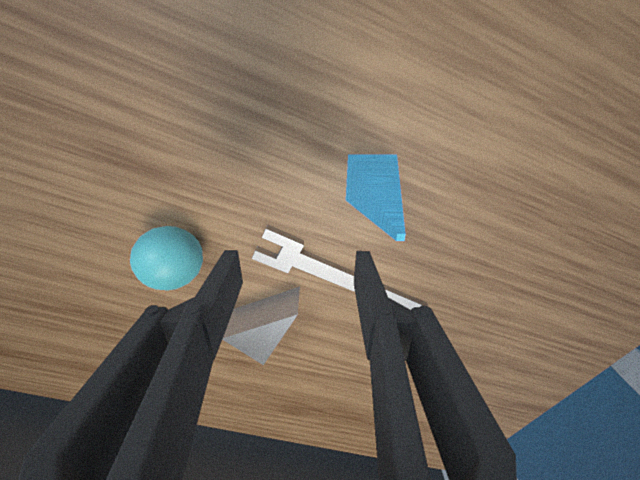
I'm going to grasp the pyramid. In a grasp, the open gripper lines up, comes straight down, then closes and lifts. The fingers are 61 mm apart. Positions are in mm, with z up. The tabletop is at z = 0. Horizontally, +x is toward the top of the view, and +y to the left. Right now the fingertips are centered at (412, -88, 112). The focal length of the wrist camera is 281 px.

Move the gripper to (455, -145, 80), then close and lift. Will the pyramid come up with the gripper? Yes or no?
No
